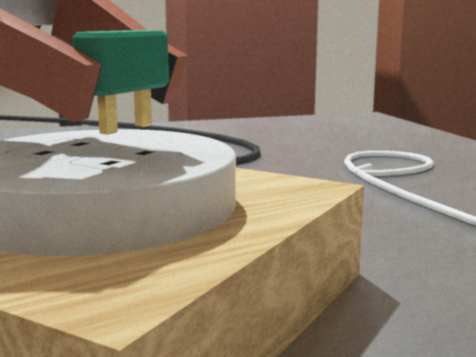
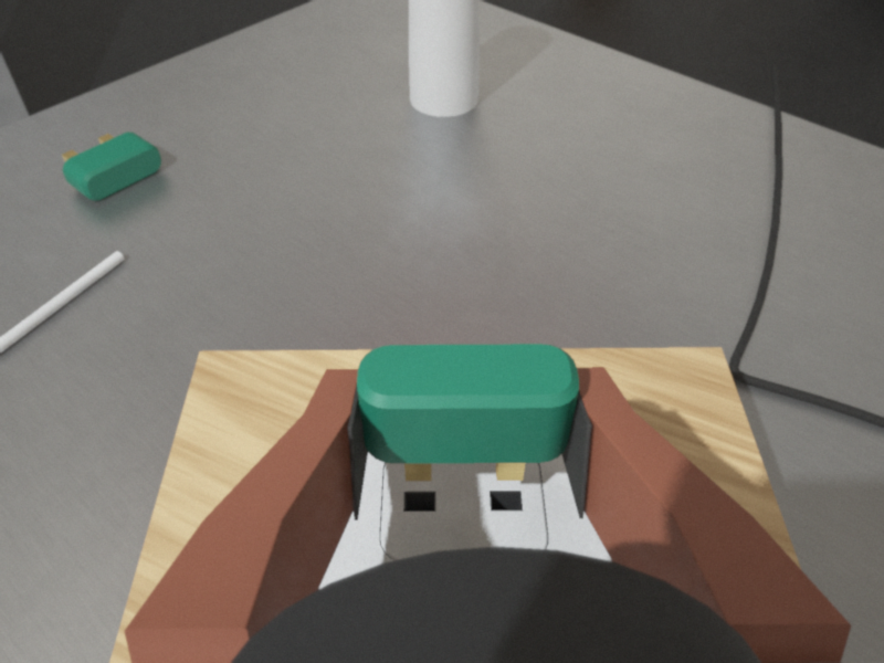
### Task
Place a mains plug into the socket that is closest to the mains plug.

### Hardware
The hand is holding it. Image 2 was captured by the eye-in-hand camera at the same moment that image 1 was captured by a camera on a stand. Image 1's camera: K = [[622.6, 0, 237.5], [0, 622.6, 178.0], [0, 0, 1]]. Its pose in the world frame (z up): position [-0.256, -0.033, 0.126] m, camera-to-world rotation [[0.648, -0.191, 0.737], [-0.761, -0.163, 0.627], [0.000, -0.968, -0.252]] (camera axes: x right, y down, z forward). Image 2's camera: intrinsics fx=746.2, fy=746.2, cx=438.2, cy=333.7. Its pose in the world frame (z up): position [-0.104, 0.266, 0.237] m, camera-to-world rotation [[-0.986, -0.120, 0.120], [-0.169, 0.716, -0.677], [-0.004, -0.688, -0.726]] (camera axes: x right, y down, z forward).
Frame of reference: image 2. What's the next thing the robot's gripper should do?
It's lined up and straight, so slide it straight in.
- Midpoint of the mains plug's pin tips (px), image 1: [126, 129]
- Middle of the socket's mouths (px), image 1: [127, 157]
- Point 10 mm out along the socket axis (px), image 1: [126, 134]
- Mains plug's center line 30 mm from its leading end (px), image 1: [123, 55]
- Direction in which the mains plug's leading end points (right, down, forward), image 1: [0.00, 0.97, 0.25]
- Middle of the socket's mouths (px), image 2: [462, 501]
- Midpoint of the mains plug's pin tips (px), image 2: [463, 475]
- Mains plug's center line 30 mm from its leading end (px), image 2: [466, 398]
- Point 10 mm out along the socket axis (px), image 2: [463, 479]
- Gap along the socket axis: 0.0119 m
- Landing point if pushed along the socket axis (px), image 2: [462, 500]
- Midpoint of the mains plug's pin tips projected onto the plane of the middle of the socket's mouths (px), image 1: [128, 157]
